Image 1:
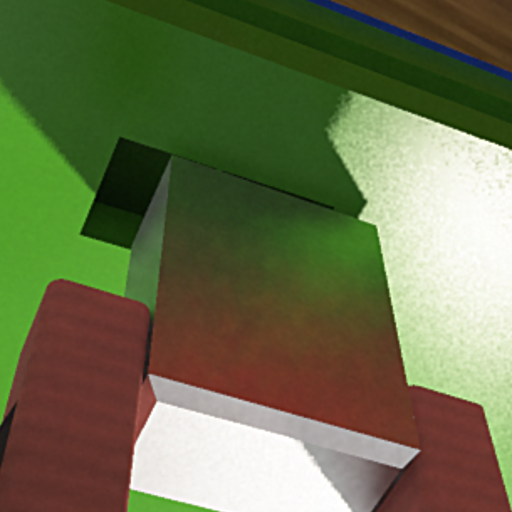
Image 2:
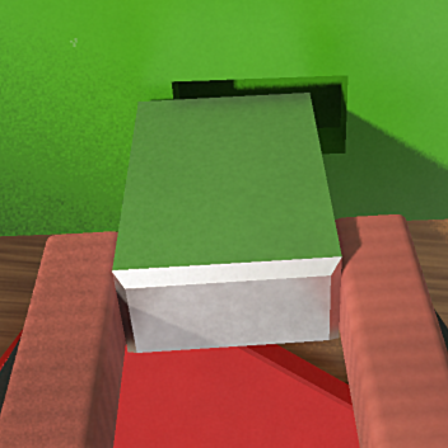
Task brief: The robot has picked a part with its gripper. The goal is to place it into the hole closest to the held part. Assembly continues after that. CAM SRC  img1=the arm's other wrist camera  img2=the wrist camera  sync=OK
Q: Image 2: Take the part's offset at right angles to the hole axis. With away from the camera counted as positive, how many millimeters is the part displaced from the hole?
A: 1.3 mm
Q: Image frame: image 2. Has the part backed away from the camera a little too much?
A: Yes
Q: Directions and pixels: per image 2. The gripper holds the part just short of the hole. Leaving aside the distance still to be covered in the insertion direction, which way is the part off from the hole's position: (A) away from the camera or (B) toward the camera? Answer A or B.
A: A
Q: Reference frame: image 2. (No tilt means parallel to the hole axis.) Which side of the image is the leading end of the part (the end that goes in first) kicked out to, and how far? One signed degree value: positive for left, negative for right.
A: 2°
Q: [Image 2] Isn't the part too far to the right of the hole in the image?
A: No
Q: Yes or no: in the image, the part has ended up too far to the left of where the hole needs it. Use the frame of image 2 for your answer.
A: Yes
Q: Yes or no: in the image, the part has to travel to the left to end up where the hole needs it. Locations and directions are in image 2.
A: No
